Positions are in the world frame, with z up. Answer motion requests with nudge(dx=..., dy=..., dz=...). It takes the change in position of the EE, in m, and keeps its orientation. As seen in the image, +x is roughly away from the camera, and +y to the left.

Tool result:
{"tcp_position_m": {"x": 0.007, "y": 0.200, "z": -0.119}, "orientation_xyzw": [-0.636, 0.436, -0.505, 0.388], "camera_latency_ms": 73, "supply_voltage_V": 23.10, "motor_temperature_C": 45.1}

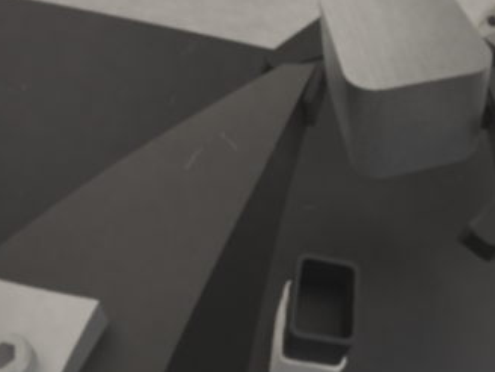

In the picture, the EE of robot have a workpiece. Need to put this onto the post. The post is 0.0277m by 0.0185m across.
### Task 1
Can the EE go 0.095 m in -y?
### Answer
nudge(dx=0.000, dy=-0.095, dz=0.000)
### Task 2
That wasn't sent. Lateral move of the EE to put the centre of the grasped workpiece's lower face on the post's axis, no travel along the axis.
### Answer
nudge(dx=-0.003, dy=-0.002, dz=0.000)
